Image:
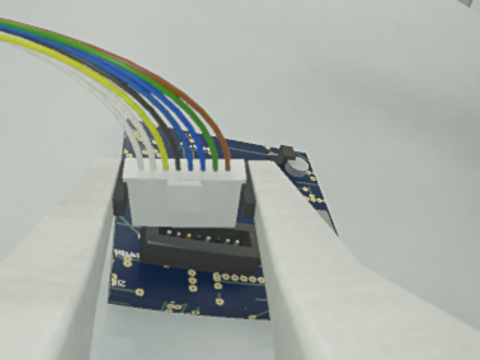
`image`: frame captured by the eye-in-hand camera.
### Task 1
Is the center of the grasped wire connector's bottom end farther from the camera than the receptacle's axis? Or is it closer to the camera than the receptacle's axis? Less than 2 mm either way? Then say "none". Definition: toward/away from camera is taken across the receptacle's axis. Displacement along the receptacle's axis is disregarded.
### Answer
Closer
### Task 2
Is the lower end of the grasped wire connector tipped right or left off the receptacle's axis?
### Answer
Right
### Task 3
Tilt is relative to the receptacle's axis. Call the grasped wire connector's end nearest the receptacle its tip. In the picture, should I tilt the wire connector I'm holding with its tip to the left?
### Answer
Yes
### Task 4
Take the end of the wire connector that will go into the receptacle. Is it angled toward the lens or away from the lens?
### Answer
Away from the lens
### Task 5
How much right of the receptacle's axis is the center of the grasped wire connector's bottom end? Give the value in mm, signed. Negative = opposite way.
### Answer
-6.1
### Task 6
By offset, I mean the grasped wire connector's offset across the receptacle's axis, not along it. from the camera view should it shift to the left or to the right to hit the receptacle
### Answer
to the right
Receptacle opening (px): (205, 233)
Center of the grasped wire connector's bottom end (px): (183, 218)
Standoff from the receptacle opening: 6.0 mm
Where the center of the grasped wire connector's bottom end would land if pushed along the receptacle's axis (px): (177, 235)
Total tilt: 17.3 degrees
